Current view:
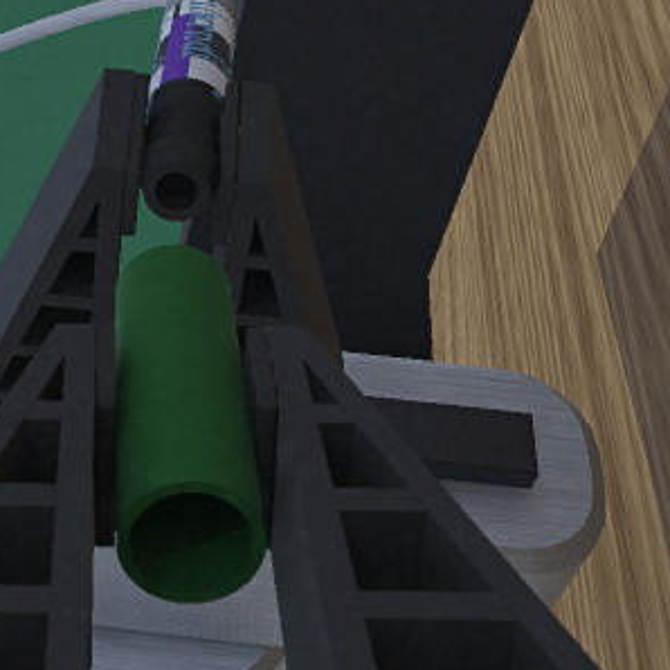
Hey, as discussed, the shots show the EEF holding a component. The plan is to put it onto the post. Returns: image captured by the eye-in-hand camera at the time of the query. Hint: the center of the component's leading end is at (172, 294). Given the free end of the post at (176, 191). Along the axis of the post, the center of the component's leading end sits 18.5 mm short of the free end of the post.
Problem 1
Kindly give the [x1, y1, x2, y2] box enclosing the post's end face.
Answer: [143, 161, 209, 221]
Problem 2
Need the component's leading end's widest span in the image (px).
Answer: 115 px
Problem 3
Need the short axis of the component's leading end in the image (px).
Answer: 100 px
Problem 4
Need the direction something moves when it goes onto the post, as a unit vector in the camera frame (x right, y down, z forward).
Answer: [0.12, -0.37, 0.92]
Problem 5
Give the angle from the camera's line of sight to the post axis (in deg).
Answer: 25 degrees
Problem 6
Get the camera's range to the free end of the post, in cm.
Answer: 19.4 cm
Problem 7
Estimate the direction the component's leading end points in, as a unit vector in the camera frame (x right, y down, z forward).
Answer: [0.03, -0.38, 0.92]
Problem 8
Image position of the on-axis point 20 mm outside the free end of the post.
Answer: (166, 261)
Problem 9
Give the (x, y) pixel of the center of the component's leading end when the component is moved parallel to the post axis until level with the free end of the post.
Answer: (181, 227)
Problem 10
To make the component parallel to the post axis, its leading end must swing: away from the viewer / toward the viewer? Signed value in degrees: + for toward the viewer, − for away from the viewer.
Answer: 0
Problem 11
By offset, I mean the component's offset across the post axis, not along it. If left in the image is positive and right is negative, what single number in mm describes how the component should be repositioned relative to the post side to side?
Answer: +1.3 mm
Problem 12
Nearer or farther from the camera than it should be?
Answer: farther
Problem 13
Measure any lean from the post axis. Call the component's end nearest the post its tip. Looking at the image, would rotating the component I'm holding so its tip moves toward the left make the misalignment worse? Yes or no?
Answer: Yes
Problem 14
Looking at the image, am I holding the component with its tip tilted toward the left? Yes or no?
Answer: Yes
